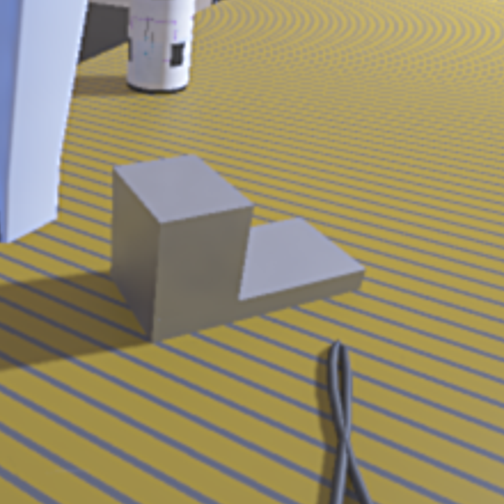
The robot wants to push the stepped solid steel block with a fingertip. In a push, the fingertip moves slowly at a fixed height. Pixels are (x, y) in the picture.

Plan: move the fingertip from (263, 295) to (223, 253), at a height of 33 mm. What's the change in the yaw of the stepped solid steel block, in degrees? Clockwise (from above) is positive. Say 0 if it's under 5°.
0
